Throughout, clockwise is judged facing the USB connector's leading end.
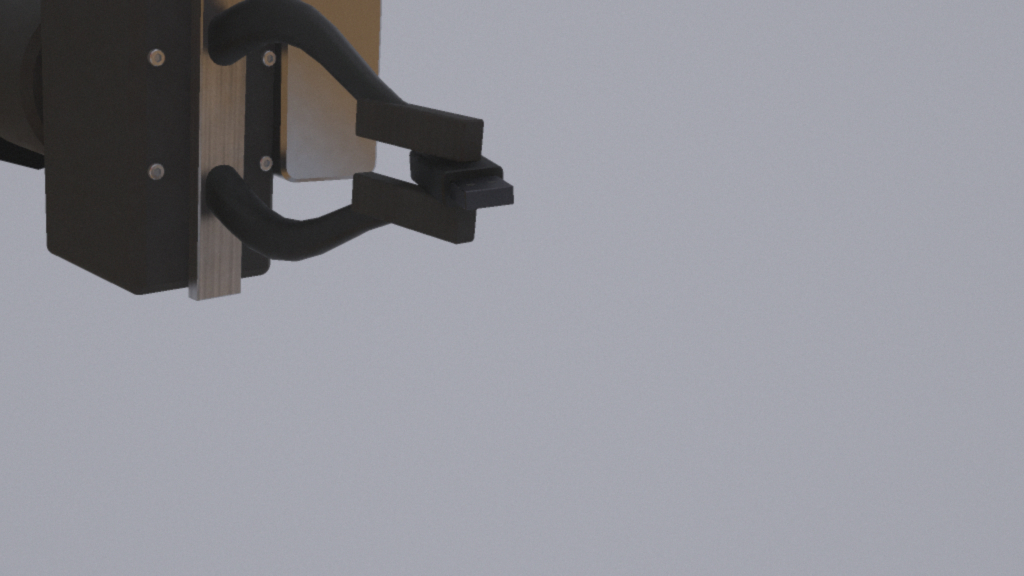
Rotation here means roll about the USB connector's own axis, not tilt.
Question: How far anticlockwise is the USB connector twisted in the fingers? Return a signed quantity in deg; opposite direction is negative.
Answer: 8
